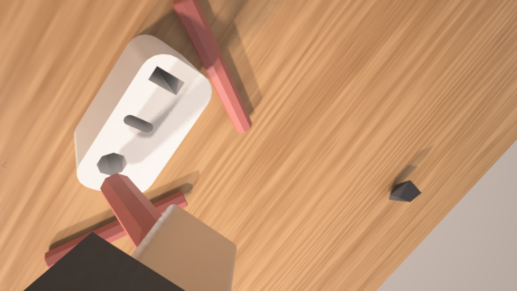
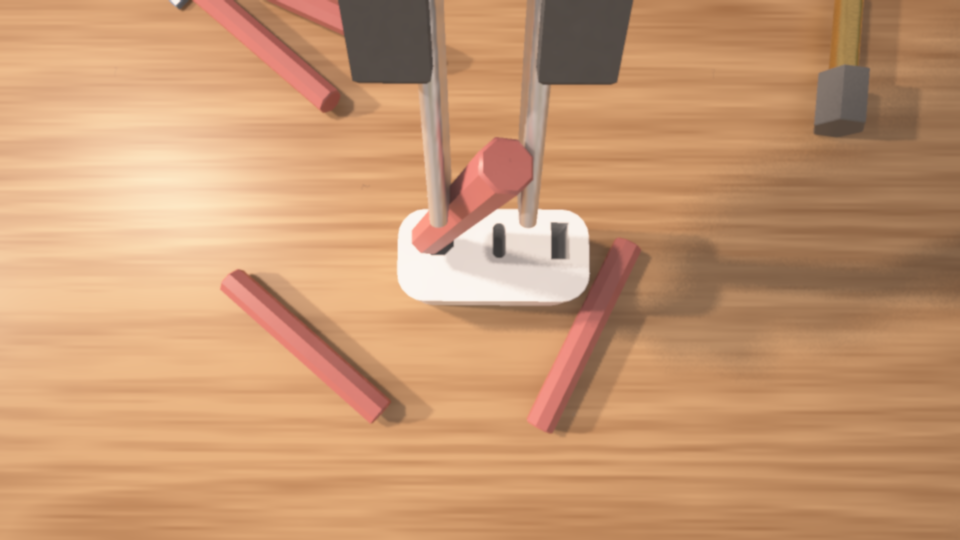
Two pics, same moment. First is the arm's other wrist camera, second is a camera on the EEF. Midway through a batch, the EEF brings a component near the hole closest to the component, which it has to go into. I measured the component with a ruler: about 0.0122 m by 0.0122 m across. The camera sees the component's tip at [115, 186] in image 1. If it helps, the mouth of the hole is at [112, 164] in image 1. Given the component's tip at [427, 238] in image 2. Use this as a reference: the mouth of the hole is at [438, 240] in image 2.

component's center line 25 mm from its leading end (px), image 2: [441, 225]
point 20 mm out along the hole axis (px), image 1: [118, 189]
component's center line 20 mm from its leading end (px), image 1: [129, 204]
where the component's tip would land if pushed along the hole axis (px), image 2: [430, 243]
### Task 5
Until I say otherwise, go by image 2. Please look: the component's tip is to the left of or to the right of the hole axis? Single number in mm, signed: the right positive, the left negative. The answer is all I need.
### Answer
-3
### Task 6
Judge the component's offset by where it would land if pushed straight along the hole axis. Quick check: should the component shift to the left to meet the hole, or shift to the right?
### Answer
It should shift to the right.
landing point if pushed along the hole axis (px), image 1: [111, 169]
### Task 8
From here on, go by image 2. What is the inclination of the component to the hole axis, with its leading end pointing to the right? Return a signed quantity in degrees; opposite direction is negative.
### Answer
-16
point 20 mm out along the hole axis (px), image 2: [433, 230]
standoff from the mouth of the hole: 13 mm
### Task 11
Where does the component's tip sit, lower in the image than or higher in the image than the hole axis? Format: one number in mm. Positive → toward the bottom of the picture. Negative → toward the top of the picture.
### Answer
+1
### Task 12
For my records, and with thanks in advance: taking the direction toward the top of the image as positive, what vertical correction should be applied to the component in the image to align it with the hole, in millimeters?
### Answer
+1 mm
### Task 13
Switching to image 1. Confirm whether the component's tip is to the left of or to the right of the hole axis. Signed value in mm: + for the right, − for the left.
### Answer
-1
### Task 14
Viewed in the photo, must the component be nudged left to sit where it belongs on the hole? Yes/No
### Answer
No
